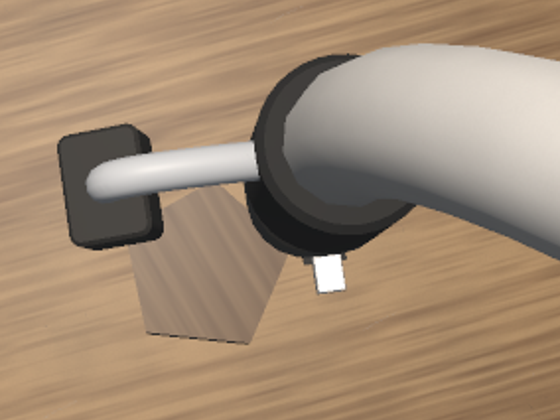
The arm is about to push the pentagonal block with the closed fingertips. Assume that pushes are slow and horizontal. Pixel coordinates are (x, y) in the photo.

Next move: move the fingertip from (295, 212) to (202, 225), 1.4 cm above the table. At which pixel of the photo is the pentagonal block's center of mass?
(204, 268)

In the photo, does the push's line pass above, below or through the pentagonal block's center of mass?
Above it

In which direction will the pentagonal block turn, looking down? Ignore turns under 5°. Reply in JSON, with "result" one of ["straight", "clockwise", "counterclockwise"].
{"result": "counterclockwise"}
